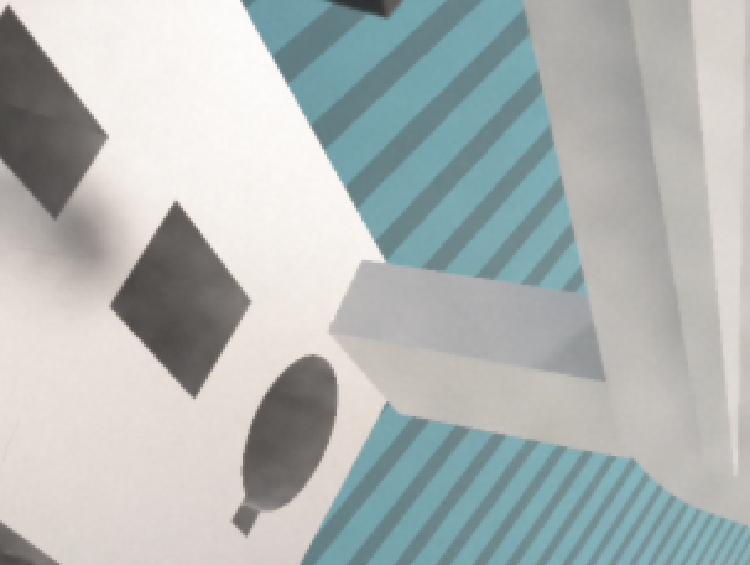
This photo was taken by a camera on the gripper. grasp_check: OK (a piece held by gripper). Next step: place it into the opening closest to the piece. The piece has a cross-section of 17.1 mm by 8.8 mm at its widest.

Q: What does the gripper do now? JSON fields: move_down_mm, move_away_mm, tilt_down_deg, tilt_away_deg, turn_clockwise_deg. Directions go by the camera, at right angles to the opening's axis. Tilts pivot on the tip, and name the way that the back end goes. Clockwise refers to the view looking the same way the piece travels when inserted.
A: {"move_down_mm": 3.2, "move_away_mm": -7.8, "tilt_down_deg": 8, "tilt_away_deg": 8, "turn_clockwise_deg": -1}
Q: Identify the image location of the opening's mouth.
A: [185, 303]
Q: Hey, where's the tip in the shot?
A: [377, 338]
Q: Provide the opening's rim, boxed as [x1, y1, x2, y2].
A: [108, 198, 252, 400]
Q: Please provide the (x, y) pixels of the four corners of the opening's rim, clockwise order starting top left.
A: [175, 198], [252, 301], [194, 400], [108, 306]
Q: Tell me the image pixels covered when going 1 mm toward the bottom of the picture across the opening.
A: 9.7
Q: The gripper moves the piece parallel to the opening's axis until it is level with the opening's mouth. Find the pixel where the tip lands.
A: [234, 288]
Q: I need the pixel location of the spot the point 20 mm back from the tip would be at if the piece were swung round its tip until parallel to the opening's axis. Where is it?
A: [546, 396]
